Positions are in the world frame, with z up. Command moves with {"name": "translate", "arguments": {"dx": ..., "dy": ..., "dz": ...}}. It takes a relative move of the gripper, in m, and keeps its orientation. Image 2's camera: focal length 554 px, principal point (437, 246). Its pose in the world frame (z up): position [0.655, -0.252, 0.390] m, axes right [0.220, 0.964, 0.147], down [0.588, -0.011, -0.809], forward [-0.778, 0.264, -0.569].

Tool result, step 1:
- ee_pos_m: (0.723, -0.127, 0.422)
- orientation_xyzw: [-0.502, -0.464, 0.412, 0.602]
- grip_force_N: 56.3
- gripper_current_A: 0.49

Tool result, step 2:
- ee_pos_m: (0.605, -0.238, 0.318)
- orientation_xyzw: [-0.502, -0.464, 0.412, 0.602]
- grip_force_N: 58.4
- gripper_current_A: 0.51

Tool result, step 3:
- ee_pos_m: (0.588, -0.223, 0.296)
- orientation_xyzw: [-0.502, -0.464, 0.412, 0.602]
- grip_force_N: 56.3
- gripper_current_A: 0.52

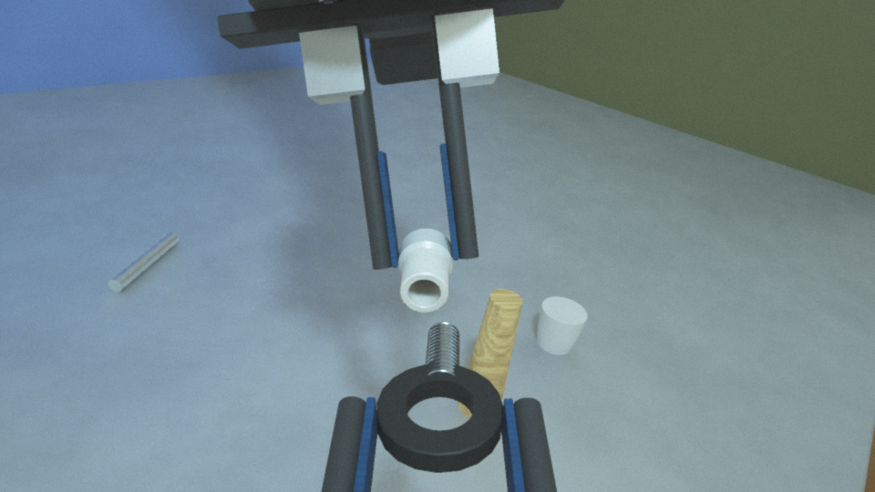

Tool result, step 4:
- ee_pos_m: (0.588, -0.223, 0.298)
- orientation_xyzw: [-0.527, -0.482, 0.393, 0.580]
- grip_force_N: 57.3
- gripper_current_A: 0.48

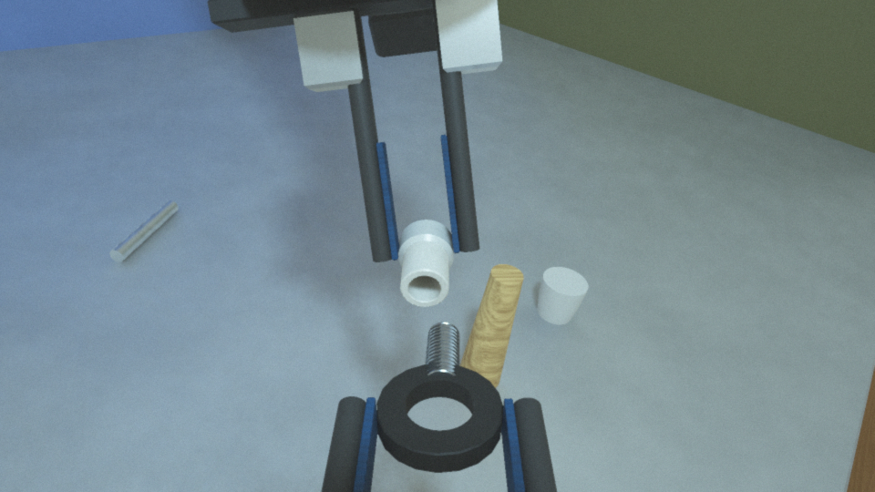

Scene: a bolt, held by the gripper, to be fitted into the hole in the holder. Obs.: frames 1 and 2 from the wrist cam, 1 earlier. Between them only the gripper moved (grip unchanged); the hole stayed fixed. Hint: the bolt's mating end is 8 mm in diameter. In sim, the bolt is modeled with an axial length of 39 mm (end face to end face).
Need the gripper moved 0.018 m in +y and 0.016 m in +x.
{"name": "translate", "arguments": {"dx": 0.016, "dy": 0.018, "dz": 0.000}}

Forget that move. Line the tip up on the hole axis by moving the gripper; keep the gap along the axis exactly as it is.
{"name": "translate", "arguments": {"dx": -0.001, "dy": -0.005, "dz": -0.001}}
